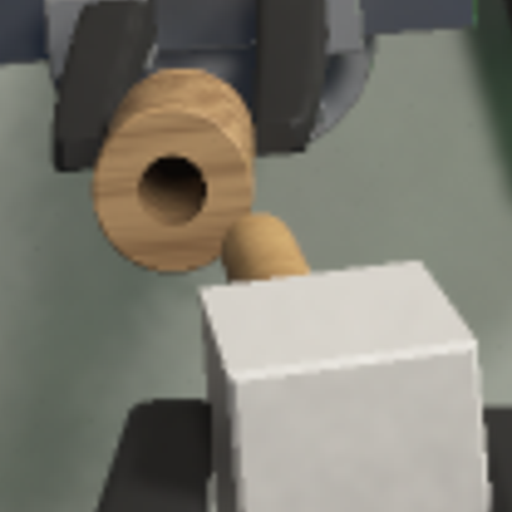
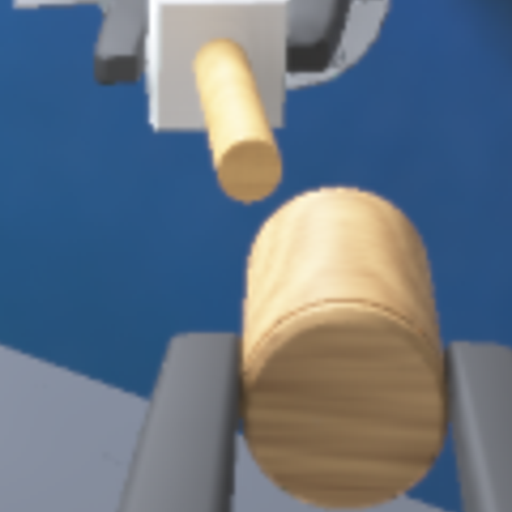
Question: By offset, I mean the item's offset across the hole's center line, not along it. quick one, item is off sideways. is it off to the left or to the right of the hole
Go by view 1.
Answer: to the right
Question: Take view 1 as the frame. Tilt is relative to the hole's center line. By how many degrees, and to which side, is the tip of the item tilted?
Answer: 8.4° to the left
